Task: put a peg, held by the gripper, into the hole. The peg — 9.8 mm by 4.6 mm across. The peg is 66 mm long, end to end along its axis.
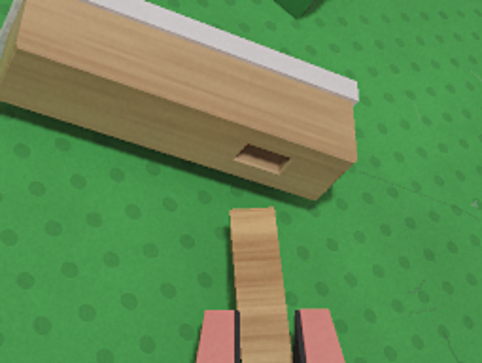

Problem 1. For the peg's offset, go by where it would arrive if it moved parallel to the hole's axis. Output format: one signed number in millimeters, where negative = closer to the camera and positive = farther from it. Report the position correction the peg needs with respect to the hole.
-4
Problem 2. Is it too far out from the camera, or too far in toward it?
Too far out from the camera, 4 mm.
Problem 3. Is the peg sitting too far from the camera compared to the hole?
Yes
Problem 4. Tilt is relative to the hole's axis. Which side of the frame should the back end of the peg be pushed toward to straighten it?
Left
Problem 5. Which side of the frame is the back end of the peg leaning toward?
Right
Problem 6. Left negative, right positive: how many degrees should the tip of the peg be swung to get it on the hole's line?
5°
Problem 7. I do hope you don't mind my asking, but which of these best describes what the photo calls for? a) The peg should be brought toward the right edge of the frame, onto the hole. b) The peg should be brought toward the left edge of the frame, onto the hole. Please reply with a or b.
a
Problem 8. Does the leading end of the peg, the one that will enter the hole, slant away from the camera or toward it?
away
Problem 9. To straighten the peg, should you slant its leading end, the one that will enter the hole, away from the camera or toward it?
toward
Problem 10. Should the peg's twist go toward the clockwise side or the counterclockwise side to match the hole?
clockwise
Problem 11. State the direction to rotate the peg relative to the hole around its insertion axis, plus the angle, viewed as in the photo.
clockwise, 27°
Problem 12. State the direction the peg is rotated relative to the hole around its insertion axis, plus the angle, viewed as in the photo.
counterclockwise, 27°
